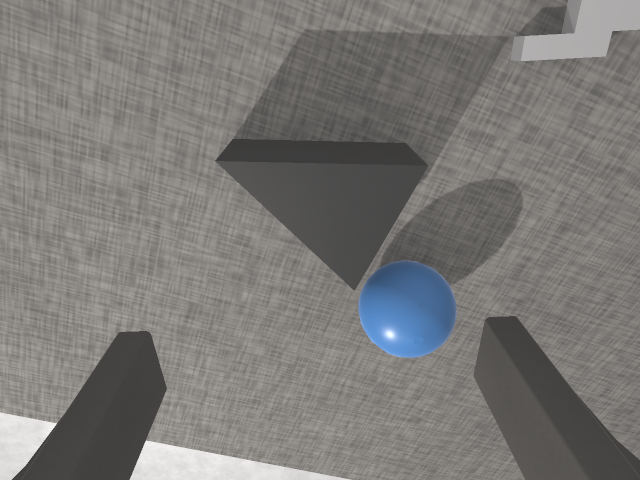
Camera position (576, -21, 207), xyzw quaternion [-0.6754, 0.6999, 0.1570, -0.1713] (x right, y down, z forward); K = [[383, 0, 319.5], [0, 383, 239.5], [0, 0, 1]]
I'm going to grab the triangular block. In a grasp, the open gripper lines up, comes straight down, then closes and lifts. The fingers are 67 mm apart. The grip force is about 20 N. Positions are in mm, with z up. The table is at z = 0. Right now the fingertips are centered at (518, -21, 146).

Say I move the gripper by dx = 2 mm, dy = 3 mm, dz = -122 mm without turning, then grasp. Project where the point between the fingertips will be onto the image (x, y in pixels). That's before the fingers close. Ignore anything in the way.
(307, 173)

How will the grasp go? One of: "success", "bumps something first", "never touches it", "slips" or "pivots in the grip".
bumps something first

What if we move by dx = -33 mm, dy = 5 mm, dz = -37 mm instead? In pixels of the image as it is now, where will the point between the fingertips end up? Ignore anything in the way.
(303, 352)

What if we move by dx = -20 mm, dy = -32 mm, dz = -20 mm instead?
(432, 352)

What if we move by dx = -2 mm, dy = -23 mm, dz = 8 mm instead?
(436, 386)

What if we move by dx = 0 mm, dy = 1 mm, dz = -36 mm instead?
(314, 266)

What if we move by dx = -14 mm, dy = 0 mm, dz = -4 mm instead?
(321, 389)

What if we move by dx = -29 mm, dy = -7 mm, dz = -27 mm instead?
(341, 362)

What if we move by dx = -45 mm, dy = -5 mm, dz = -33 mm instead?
(336, 383)
